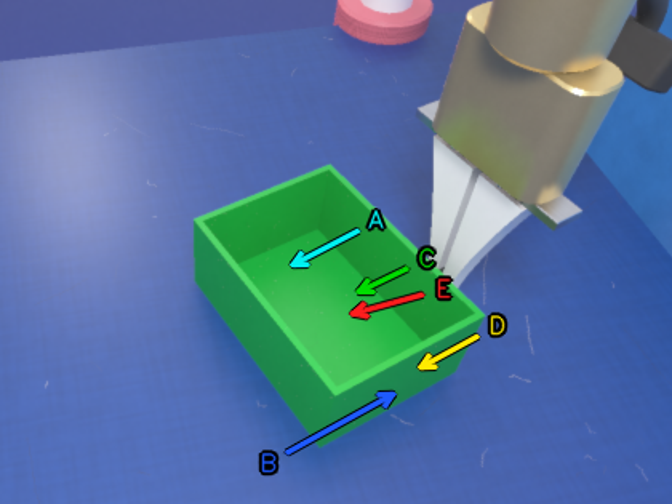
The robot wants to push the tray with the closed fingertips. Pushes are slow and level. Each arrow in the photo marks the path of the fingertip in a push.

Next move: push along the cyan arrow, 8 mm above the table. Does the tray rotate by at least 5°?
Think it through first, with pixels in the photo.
The push goes from (357, 231) to (292, 264).
In the photo, it goes mostly left.
The center of mass is at (323, 303). Projected to the push's height, it's at (320, 317).
The push's line passes above the center of mass.
Pushing left, above the center of mass, turns it counterclockwise.
Answer: Yes
